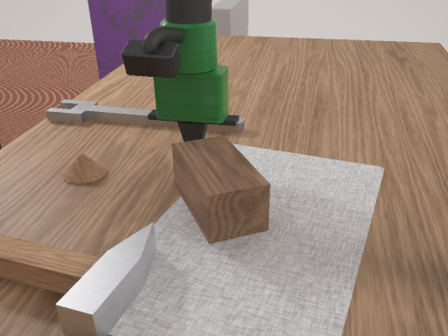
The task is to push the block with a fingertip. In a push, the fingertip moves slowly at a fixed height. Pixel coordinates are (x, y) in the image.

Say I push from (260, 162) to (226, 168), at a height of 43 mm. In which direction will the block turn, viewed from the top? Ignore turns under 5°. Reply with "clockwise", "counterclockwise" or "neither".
neither
